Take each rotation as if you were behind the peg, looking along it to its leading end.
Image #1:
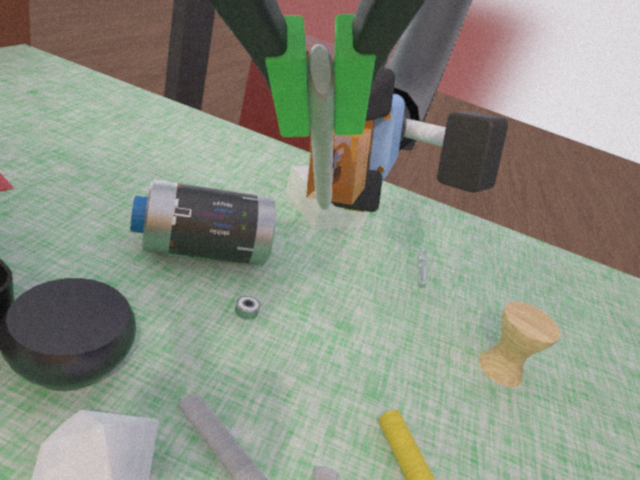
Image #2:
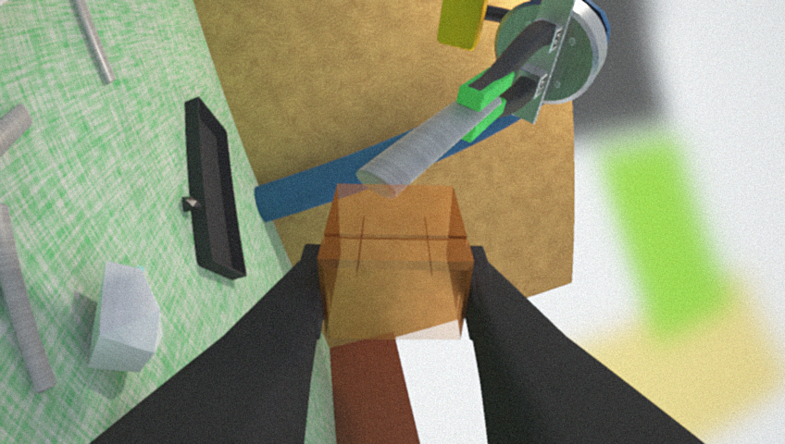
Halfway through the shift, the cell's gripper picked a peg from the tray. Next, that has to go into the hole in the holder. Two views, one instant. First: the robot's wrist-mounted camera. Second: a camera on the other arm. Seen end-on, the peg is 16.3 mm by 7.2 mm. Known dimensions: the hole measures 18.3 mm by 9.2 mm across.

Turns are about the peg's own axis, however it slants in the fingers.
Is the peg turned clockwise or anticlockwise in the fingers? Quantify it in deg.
4° anticlockwise
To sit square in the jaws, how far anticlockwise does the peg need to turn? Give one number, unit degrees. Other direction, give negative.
-4
